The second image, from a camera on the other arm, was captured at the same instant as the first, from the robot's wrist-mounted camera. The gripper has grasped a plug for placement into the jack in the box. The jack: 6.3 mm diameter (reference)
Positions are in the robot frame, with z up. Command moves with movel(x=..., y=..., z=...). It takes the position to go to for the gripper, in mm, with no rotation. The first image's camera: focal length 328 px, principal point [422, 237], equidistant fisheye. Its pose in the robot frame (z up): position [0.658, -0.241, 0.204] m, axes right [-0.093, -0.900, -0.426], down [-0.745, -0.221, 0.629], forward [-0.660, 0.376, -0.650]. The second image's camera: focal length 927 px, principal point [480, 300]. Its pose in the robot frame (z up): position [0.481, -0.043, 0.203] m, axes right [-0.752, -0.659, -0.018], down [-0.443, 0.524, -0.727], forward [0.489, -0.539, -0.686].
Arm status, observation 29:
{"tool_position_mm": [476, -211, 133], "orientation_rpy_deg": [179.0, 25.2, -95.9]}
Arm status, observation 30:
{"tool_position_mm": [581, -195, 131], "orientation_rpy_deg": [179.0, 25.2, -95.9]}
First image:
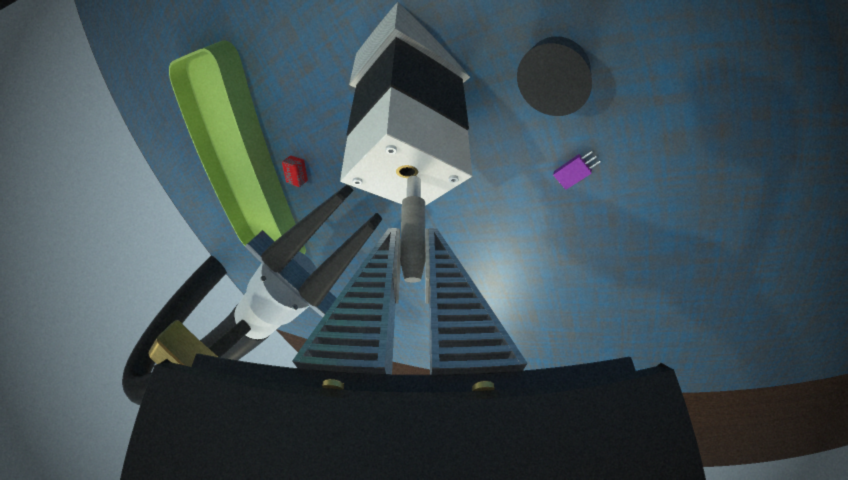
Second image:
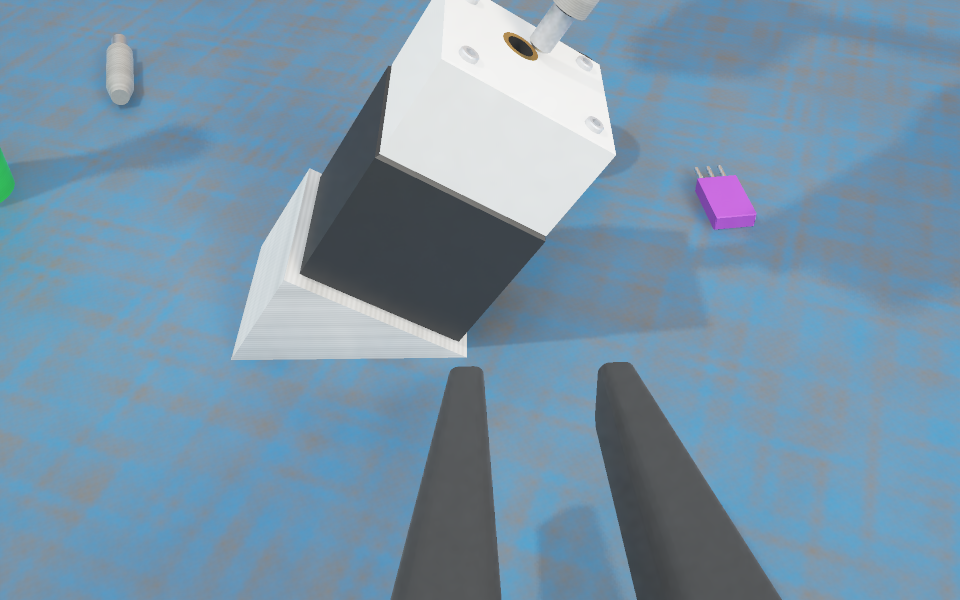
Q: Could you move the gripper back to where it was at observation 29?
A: movel(x=476, y=-211, z=133)
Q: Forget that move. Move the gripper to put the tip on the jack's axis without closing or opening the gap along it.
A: movel(x=583, y=-193, z=133)
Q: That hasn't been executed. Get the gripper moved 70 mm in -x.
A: movel(x=511, y=-195, z=131)
